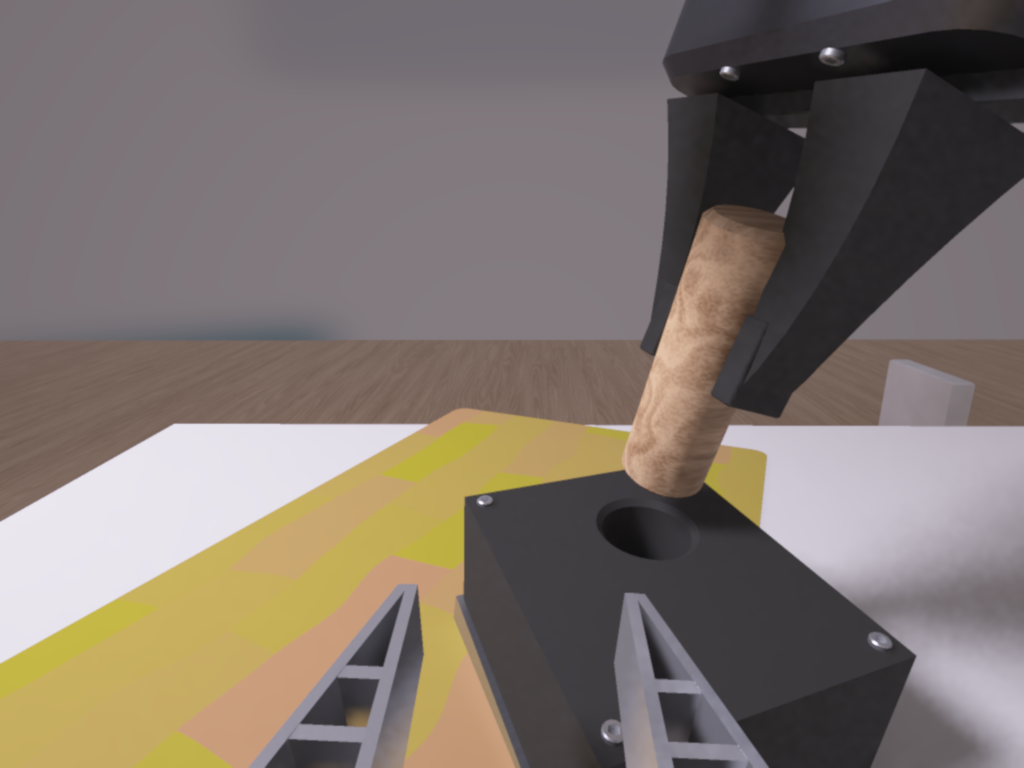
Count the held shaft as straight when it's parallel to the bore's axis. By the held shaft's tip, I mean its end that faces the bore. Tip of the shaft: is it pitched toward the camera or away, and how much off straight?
Away, 7.2°
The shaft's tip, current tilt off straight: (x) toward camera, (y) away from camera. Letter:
y
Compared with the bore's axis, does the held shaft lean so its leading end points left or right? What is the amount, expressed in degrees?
left, 9.4 deg
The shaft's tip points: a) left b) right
a
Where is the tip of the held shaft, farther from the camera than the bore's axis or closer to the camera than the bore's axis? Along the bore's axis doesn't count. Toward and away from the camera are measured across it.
farther
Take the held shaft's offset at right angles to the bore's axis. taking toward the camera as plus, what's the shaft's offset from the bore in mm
-10.7 mm
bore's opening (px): (647, 526)
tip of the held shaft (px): (660, 473)
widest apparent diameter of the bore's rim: 92 px
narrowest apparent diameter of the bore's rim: 51 px
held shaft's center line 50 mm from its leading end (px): (713, 334)
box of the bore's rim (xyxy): [602, 501, 692, 555]
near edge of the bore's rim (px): (642, 553)
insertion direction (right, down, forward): [-0.04, 0.92, 0.38]
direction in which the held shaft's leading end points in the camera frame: [-0.15, 0.84, 0.53]
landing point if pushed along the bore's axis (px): (654, 508)
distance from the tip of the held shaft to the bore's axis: 10.8 mm
